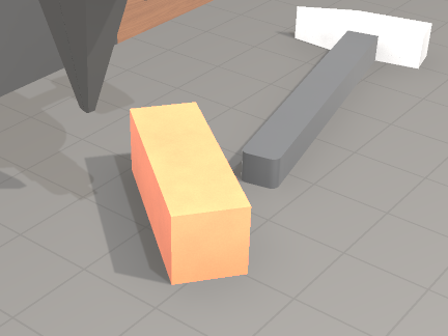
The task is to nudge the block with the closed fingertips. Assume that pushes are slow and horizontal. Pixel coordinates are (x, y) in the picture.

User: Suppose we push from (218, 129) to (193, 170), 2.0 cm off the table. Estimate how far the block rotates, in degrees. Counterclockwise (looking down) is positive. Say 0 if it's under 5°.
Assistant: 18
